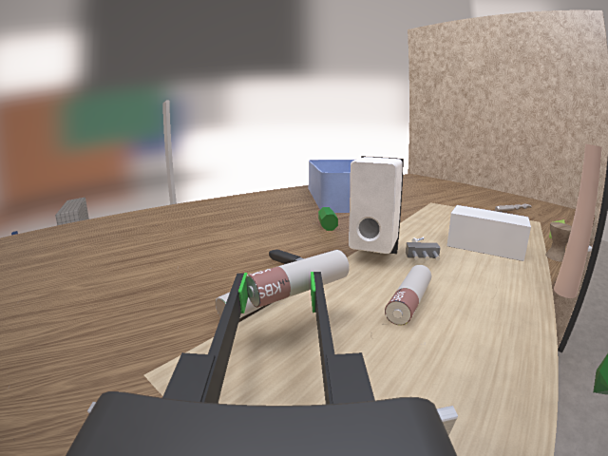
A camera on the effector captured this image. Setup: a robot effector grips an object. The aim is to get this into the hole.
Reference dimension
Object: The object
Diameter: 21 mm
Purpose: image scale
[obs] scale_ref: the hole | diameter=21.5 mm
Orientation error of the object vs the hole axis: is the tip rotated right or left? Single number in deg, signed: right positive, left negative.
30

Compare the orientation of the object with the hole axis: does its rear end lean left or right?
Left

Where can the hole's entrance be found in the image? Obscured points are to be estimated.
(368, 229)

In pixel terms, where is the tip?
(339, 263)

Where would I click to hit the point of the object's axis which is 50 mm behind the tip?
(280, 282)

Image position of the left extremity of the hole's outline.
(358, 227)

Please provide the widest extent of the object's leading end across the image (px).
29 px

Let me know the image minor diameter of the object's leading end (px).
18 px

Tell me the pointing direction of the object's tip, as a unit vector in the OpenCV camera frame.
[0.82, -0.18, 0.54]

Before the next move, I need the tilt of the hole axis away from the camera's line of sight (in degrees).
22°

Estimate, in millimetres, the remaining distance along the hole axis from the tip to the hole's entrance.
Can't tell exactly from this far: probably 73 to 105 mm. A closer look would settle it.

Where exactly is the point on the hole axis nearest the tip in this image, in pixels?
(338, 265)

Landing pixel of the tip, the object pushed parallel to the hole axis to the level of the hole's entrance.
(369, 227)

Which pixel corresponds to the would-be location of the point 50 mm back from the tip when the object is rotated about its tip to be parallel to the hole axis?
(312, 296)
